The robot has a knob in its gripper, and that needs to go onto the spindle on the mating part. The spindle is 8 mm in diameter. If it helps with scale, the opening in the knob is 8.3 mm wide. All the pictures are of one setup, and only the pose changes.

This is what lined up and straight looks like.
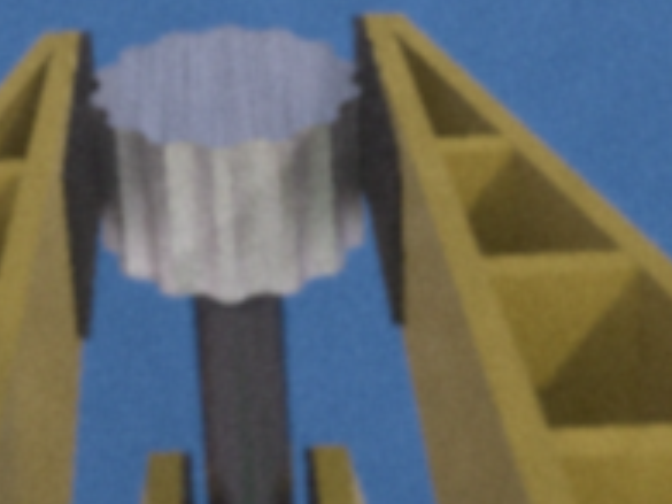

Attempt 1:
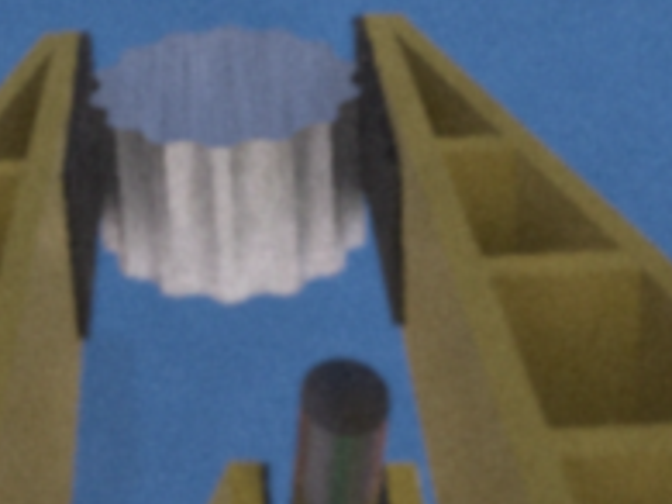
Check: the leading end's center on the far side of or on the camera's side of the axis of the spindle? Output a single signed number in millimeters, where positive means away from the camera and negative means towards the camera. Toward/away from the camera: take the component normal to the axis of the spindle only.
4.7
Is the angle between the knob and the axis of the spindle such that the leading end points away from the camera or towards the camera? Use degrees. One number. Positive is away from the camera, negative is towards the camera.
-19
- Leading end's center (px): (233, 226)

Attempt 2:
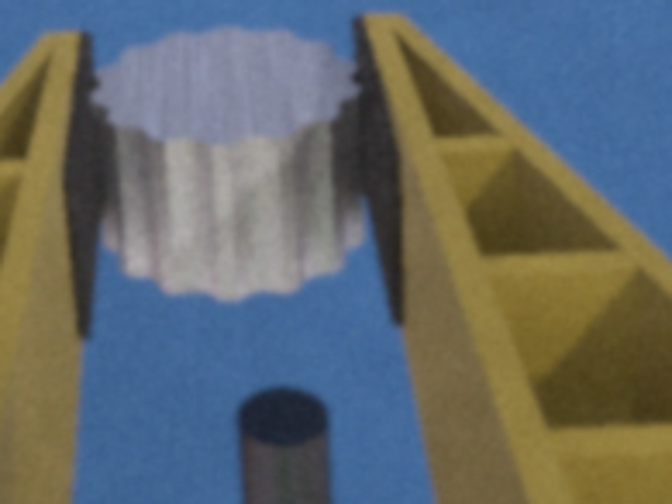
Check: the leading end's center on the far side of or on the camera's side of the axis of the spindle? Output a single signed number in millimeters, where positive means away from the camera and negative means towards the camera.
3.7
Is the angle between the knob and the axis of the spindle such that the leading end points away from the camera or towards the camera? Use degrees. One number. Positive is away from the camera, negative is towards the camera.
-1
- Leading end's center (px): (232, 226)

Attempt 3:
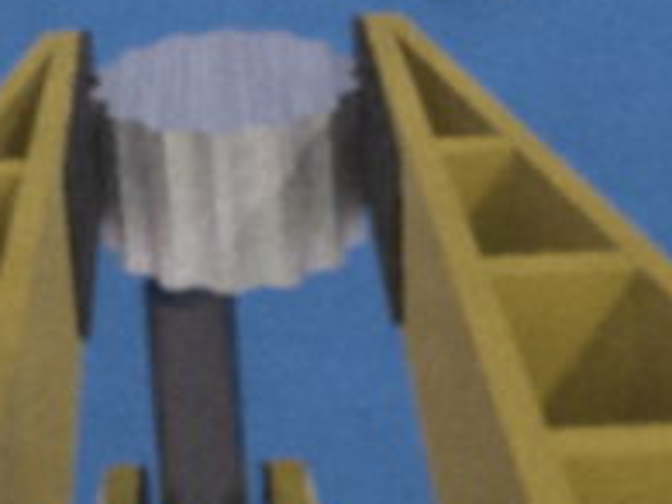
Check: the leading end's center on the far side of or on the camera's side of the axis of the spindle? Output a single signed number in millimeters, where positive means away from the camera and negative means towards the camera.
-1.4
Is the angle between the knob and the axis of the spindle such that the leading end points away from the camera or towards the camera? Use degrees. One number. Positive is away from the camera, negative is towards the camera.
0
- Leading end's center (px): (233, 226)

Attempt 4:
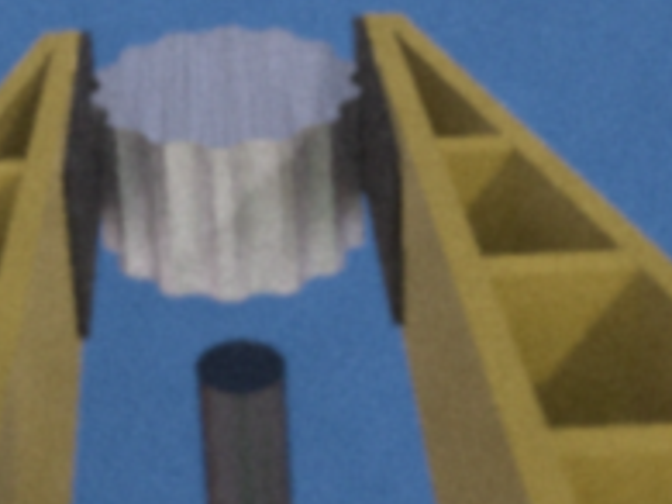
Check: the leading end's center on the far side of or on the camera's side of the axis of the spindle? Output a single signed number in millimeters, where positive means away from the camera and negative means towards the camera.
-0.1
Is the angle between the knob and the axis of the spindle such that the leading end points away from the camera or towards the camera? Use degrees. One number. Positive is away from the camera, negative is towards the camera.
0
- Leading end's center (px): (233, 226)

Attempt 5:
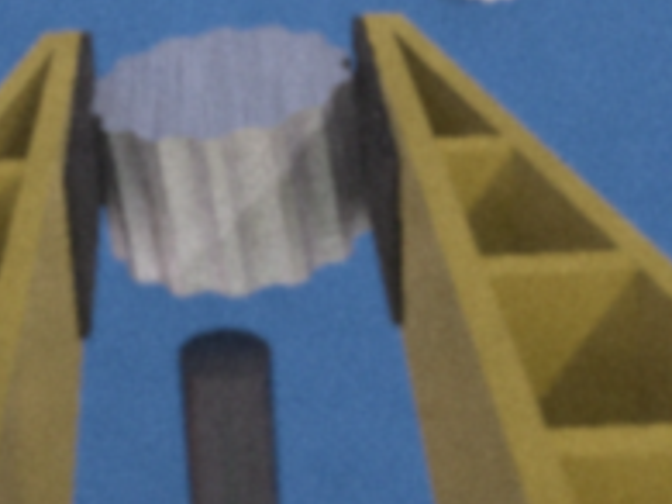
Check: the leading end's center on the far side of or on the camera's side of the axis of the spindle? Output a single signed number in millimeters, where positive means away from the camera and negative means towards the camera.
3.7
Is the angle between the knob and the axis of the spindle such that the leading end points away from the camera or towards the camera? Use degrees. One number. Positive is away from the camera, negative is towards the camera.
0
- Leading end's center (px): (242, 225)

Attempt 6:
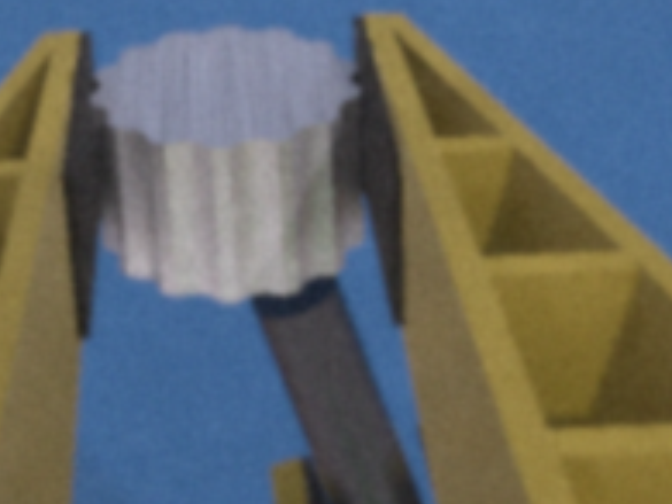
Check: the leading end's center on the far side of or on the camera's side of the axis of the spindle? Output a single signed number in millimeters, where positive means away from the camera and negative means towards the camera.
-1.9
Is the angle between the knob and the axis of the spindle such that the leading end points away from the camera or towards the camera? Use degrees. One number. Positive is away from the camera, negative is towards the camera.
2
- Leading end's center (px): (233, 226)

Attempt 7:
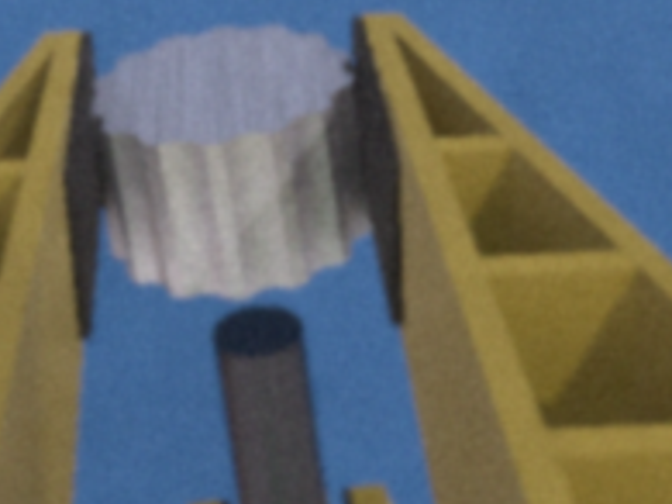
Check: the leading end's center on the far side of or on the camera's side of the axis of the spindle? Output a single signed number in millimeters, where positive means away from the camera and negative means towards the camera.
0.1
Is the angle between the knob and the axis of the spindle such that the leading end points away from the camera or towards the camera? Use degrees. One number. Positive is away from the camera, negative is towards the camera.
0
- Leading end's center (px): (241, 225)
